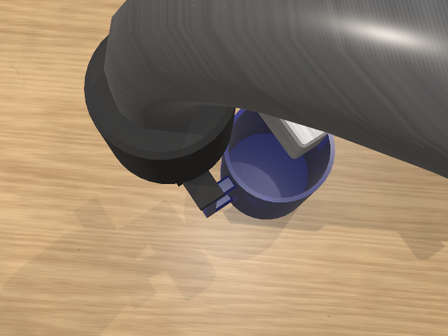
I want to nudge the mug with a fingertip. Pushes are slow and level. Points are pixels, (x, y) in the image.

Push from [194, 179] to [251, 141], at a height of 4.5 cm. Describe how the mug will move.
It slides, and turns clockwise by about 35° (seen from above).
